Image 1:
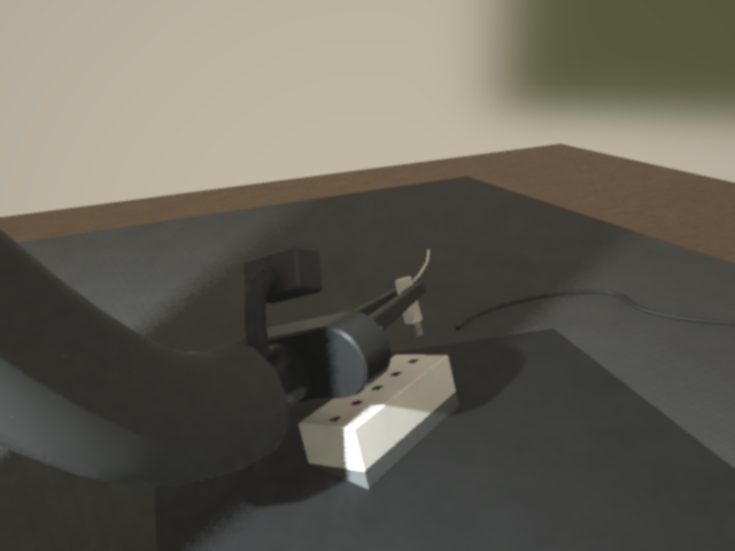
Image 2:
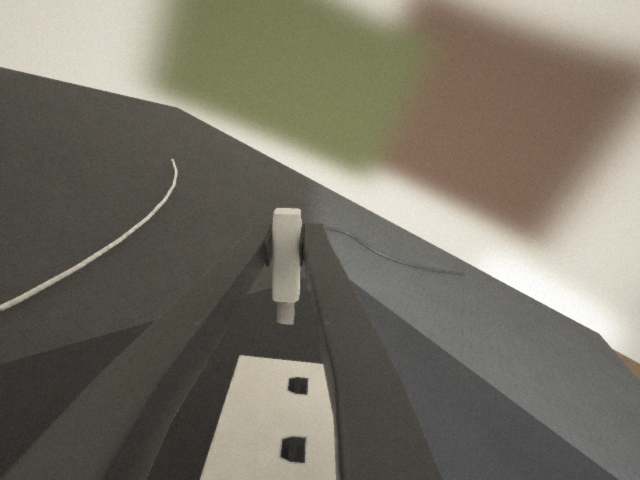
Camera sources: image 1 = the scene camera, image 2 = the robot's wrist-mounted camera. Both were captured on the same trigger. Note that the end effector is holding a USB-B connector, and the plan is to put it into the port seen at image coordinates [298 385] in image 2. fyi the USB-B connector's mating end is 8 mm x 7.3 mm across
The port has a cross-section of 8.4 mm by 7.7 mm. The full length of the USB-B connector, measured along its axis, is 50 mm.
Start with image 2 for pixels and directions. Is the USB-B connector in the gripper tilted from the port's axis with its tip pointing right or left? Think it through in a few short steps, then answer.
Tip at (286, 319)
30 mm back along its center line: (286, 256)
If it were straight, that would be at (293, 259)
The difference has a component of 6.8 px left
At about 2.4 px/mm, that's 6.8 / 2.4 = 2.8 mm
Its tail end leans asin(2.8 / 30) = 5° that way, so its tip points right
Answer: Right

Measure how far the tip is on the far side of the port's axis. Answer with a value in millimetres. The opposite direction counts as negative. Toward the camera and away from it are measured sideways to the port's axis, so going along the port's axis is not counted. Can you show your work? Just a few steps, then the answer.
Image 2: tip at (286, 319), port at (298, 385)
Image 1: tip at (417, 335), port at (413, 361)
Let g be the gap along the axis, d the offset away from image 2's camera, and s the offset to the right in image 2
s ≈ -8.6 mm
In image 2 it looks 25.8 mm out along the axis: 0.69 g + 0.72 d + 0.03 s = 25.8
In image 1 it looks 19.7 mm out along the axis: 0.94 g + 0.26 d - 0.2 s = 19.7
Solving: g = 12.4 mm, d = 24.3 mm
Answer: 24.3

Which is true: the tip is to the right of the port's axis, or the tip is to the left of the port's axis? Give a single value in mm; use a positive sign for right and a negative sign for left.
-8.6

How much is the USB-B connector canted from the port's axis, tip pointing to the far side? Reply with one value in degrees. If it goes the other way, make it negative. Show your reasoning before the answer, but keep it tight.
Tip at (286, 319)
30 mm back along its center line: (286, 256)
If it were straight, that would be at (293, 259)
The difference has a component of 2.7 px to the far side
At about 1.05 px/mm, that's 2.7 / 1.05 = 2.6 mm
Its tail end leans asin(2.6 / 30) = 5° that way, so its tip points to the near side
Answer: -5

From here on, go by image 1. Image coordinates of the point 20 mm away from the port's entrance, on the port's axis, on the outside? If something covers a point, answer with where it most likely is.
(407, 337)

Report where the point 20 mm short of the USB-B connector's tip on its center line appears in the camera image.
(411, 312)

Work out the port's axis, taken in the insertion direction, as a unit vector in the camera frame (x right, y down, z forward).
[0.22, 0.95, 0.21]

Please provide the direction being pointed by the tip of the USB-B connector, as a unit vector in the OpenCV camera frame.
[0.25, 0.97, 0.08]

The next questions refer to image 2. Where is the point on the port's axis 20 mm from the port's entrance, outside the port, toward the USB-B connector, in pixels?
(304, 344)

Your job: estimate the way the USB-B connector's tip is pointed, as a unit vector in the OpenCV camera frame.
[-0.04, 0.95, 0.29]

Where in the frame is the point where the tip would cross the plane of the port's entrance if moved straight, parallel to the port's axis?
(283, 341)

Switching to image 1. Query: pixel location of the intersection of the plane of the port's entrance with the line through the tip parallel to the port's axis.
(420, 349)

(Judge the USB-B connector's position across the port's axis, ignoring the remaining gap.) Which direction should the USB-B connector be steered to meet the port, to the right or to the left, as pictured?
It should be steered to the left.
